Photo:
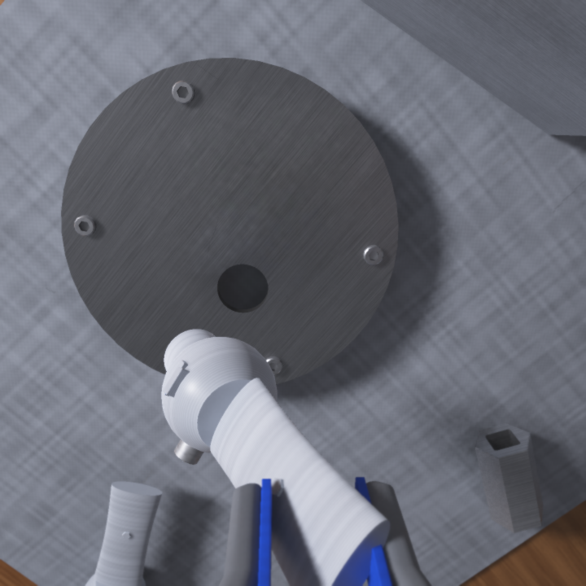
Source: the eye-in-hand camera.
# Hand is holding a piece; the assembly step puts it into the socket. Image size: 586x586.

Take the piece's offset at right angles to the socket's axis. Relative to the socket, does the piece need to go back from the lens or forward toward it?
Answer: Forward toward the lens, 10 mm.
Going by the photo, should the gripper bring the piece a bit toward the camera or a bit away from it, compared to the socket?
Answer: A bit toward the camera, 10 mm.
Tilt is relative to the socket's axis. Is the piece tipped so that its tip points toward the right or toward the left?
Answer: Its tip points toward the left.
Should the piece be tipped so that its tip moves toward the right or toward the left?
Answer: Its tip should move toward the right.
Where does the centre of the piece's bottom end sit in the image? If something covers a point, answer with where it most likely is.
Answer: [192, 355]
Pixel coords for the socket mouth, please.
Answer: [242, 288]
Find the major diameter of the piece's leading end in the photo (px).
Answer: 57
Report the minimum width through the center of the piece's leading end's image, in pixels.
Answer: 48
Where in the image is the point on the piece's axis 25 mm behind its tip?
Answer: [224, 399]
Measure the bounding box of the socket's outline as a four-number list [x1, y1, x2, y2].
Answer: [217, 264, 268, 312]
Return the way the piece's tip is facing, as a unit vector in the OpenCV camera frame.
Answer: [-0.44, -0.29, 0.85]
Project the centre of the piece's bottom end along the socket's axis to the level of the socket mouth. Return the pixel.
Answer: [209, 308]
